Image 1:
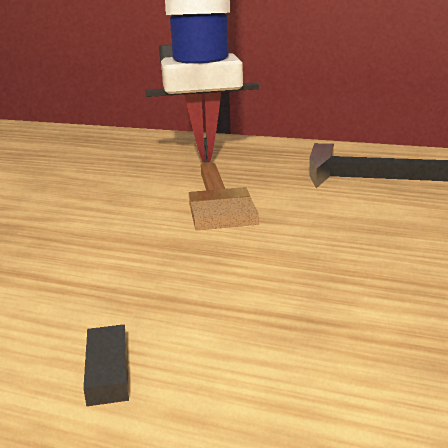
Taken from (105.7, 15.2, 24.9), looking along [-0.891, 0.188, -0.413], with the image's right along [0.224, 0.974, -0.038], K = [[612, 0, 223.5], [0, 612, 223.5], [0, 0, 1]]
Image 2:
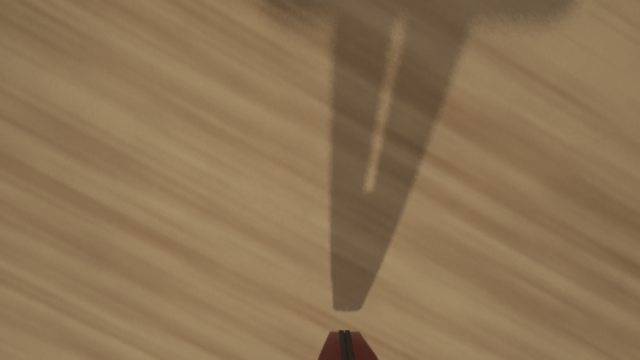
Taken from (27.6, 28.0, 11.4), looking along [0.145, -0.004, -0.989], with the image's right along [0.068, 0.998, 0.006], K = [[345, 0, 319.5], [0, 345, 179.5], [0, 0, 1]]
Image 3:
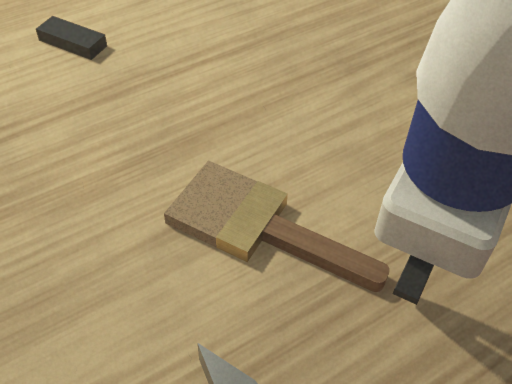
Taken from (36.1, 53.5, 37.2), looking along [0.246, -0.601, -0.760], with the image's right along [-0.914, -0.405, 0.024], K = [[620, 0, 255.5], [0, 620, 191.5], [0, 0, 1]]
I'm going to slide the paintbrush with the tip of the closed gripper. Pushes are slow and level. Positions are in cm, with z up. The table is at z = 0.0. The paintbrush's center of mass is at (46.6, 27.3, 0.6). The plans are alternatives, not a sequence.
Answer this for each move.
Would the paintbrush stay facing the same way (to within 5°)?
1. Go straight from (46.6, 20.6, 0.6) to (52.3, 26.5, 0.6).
No
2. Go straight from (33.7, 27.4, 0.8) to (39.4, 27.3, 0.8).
Yes
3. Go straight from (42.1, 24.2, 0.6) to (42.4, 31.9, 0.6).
No
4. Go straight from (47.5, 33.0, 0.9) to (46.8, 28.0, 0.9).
Yes
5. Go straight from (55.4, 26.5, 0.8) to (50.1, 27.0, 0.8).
Yes
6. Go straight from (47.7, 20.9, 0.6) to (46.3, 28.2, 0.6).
Yes
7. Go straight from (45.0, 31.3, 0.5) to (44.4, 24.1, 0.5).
No
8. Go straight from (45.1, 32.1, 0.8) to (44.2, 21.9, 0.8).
No
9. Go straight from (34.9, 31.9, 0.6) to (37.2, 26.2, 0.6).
No
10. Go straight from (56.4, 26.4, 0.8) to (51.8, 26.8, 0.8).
Yes
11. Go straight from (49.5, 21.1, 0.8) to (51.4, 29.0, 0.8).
No
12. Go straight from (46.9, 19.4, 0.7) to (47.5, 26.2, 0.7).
No
